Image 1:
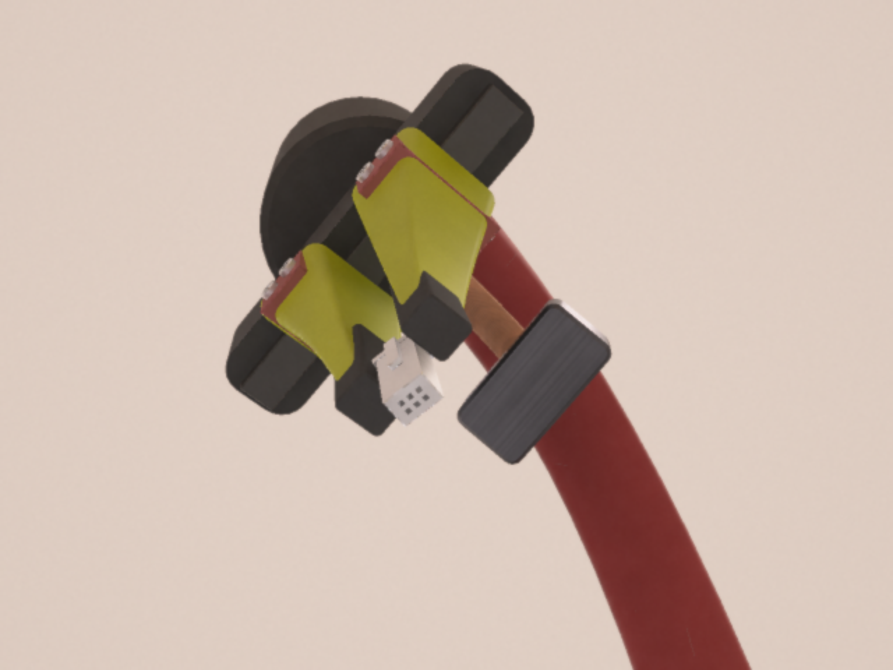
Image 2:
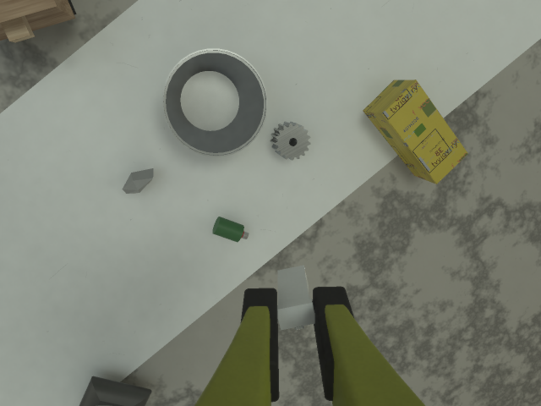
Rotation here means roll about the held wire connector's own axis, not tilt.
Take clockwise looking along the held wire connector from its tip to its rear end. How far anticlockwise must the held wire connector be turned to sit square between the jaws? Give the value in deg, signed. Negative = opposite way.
12
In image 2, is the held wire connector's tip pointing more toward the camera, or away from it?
Away
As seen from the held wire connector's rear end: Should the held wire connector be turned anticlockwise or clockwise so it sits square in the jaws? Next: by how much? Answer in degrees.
12° clockwise
